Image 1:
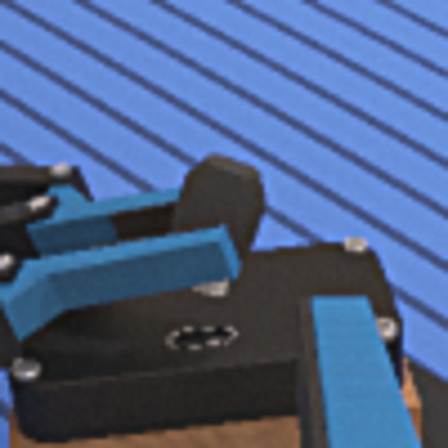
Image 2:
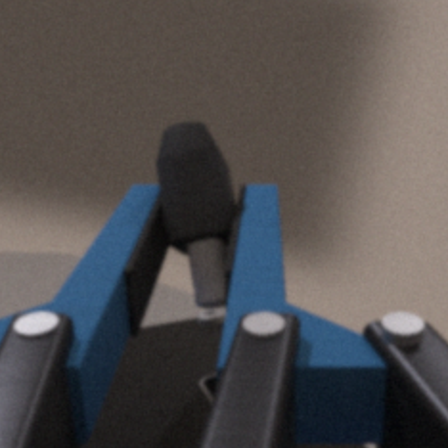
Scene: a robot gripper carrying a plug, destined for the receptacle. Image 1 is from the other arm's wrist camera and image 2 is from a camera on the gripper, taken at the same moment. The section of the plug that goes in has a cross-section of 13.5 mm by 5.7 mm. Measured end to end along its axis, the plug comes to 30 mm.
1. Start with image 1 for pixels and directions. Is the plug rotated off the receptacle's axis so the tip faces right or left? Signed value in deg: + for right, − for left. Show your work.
Tip at (196, 283)
20 mm back along its center line: (220, 205)
If it were straight, that would be at (188, 204)
The difference has a component of 32.1 px right
At about 4.63 px/mm, that's 32.1 / 4.63 = 6.9 mm
Its back end leans asin(6.9 / 20) = 20° that way, so its tip points left
So: -20

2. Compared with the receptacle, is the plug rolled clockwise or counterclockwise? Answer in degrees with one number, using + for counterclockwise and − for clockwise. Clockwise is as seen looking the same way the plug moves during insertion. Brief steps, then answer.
Across its tip, its midline runs from (168, 272) to (225, 294)
Matched to the receptacle, that would run from (167, 277) to (225, 289)
So it's rolled about 20° clockwise
So: -20
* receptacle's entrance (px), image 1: (201, 337)
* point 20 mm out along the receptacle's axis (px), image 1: (193, 261)
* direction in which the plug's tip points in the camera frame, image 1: [-0.28, 0.81, 0.51]
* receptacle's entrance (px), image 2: (226, 388)
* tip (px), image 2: (218, 305)
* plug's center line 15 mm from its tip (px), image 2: (202, 217)
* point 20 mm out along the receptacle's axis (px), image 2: (214, 272)
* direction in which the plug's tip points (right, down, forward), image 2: [0.19, 0.96, -0.18]
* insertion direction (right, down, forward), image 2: [0.09, 0.98, 0.15]
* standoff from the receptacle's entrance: 14.4 mm
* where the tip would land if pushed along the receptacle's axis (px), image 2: (227, 388)
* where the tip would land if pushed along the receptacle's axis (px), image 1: (202, 337)
